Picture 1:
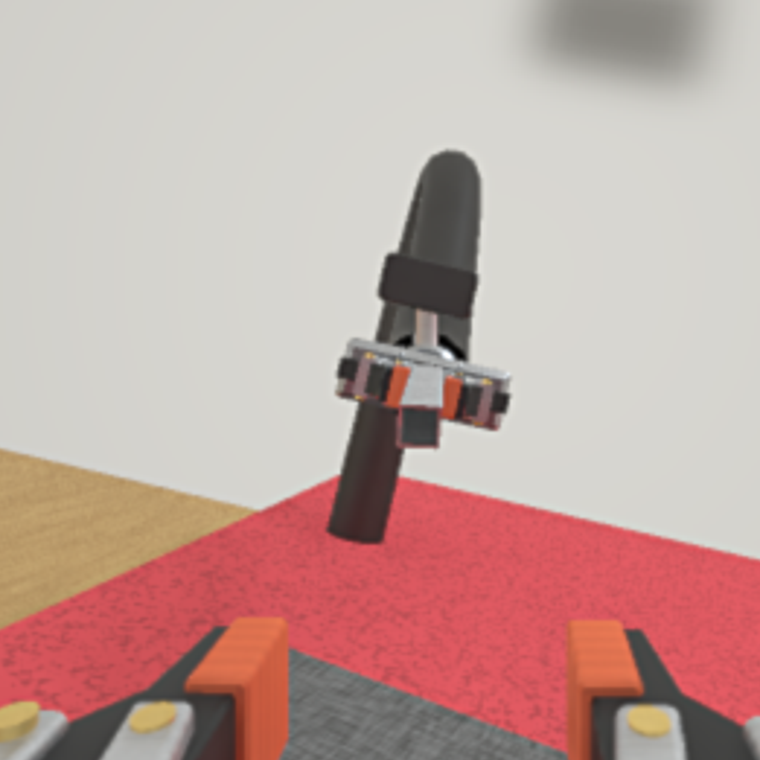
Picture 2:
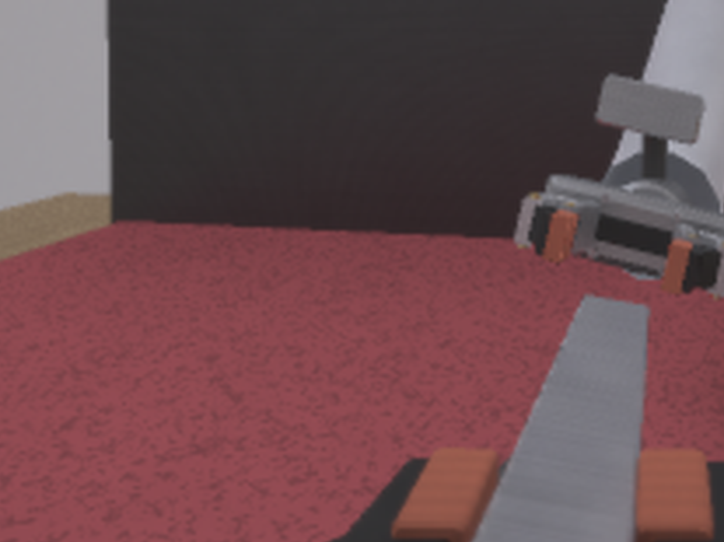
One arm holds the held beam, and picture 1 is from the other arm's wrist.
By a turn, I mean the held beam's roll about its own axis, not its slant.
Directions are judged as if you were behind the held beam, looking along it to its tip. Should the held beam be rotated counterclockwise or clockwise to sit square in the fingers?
counterclockwise

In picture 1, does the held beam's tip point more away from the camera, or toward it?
toward

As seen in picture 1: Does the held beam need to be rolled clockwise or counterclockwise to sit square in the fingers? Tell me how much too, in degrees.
clockwise, 9.6°
